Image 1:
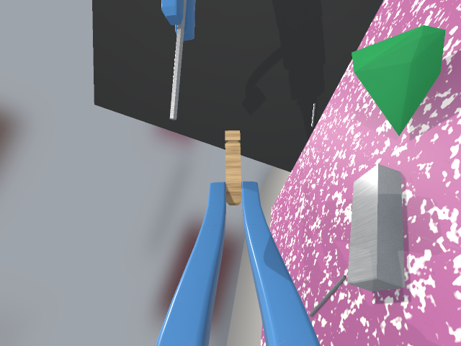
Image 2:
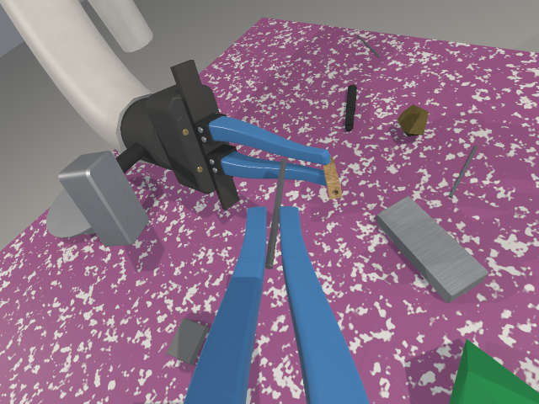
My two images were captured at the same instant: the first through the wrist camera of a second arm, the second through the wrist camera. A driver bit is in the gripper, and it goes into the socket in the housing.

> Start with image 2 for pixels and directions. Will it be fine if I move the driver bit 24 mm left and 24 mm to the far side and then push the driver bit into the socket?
No. That move goes the wrong way. Swing the driver bit's rear end 6 degrees right and 6 degrees to the near side, pivoting on its leading end. Twist it 14 degrees counterclockwise, as seen from its rear end. Shift the driver bit 24 mm right and 24 mm to the far side. Then push it straight in.
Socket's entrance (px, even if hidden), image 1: (232, 132)
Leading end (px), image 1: (173, 119)
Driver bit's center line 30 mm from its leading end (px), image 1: (179, 47)
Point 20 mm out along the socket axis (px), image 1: (231, 93)
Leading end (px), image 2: (283, 160)
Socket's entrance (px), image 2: (335, 192)
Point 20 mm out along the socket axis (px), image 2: (340, 215)
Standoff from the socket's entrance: 0 mm
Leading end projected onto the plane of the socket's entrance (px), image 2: (283, 160)
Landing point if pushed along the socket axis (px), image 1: (173, 120)
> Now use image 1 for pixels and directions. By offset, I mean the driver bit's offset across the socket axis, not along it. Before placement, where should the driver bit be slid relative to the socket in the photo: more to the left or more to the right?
It should be slid more to the right.
